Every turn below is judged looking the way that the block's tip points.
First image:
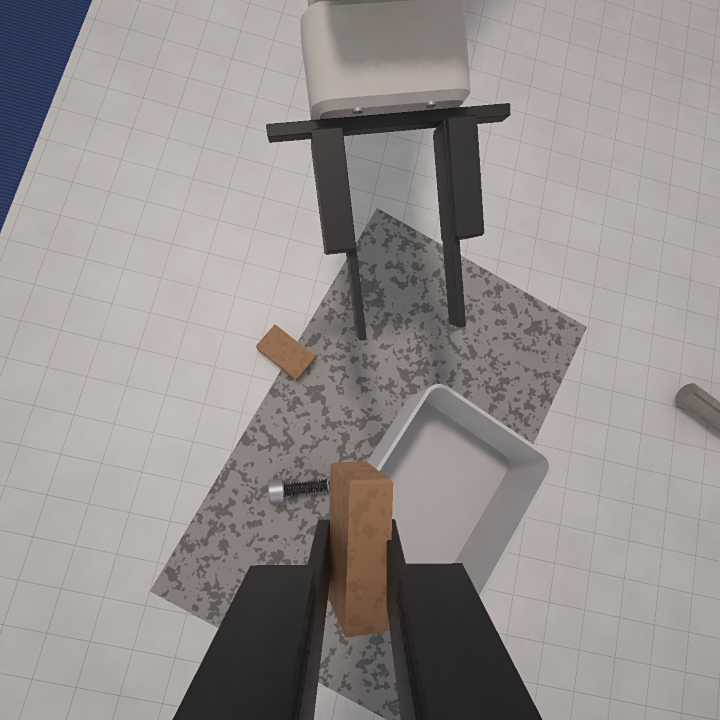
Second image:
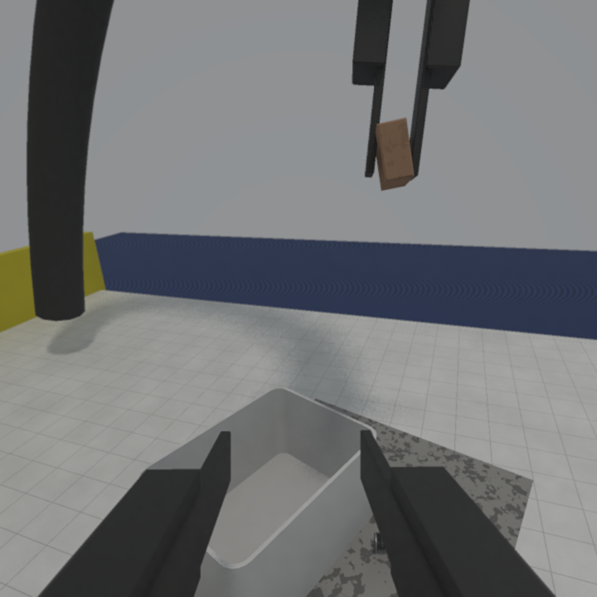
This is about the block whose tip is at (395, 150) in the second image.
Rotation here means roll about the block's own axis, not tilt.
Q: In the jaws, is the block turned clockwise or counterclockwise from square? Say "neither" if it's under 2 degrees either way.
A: clockwise
